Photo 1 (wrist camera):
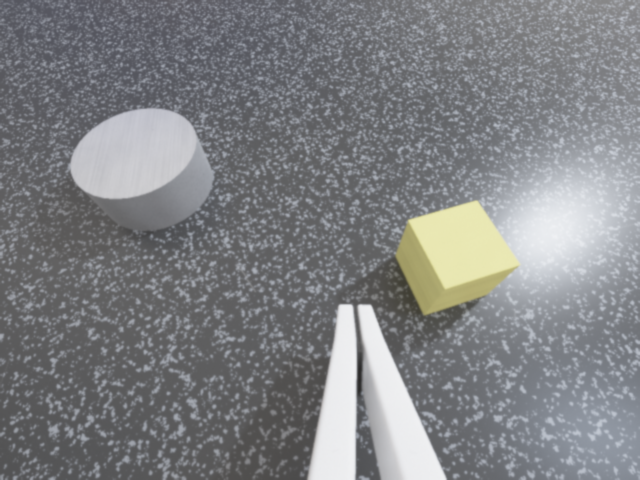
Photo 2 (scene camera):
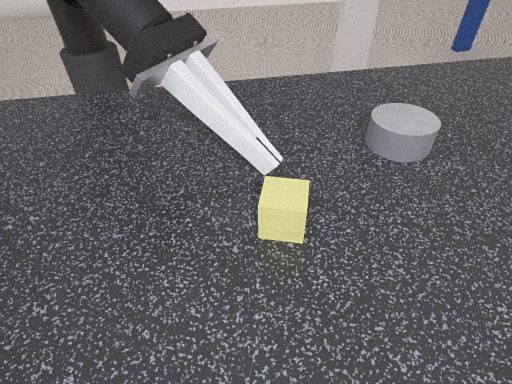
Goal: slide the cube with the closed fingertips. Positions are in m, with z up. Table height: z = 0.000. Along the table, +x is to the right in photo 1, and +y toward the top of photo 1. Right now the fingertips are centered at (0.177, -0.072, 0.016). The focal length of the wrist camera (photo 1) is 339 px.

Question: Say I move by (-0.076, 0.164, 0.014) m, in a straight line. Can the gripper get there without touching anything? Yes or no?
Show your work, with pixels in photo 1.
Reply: Path of the gripper's tip: (354, 325) to (226, 69)
Height above the table: 0.016 m to 0.030 m
Nothing is in the way.
Answer: Yes

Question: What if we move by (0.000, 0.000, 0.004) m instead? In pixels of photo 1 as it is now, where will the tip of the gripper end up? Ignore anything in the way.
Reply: (354, 322)

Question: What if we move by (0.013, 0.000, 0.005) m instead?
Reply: (385, 321)

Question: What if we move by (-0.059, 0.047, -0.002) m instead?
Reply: (235, 235)

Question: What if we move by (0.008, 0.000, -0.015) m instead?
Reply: (369, 333)

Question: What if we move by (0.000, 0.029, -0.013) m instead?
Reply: (349, 276)

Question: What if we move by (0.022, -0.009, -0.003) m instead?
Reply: (406, 346)

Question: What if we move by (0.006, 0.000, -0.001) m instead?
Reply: (368, 325)
